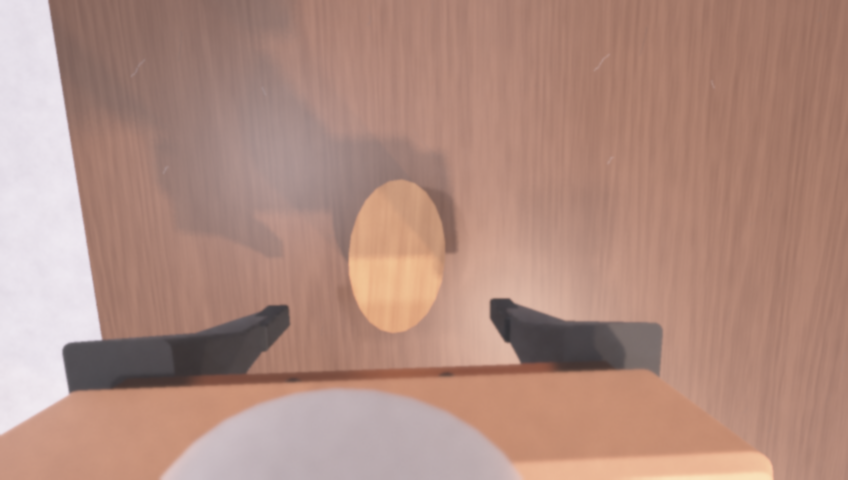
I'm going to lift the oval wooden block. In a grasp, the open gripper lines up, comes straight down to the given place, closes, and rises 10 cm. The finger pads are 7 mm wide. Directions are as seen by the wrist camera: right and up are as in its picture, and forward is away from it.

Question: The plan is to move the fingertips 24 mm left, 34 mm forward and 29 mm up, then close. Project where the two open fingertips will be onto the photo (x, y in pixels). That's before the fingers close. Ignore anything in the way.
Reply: [269, 246] and [433, 242]

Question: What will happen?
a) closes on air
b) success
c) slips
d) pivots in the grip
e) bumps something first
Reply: e
